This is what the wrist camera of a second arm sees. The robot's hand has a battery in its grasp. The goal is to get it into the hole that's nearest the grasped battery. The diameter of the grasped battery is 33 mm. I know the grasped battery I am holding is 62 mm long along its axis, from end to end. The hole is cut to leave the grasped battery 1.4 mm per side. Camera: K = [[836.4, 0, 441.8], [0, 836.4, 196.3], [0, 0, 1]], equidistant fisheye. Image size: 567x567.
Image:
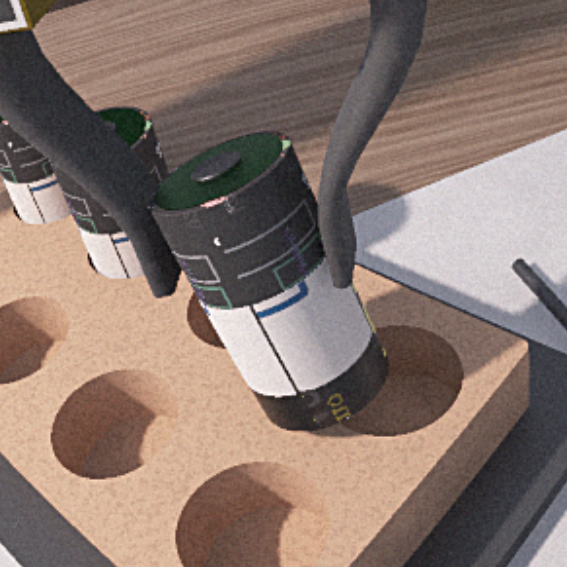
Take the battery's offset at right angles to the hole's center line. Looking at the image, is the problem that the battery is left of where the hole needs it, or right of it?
It's left of it.
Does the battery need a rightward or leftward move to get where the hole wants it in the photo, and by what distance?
Rightward, 15.9 mm
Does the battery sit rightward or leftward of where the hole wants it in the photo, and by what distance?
Leftward, 15.9 mm
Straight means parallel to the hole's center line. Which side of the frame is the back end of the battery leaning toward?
Left
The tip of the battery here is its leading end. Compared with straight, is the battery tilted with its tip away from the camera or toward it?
It's tilted with its tip toward the camera.
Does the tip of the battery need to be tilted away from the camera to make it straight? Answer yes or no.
yes
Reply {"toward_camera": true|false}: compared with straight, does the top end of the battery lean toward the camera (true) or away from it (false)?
{"toward_camera": false}
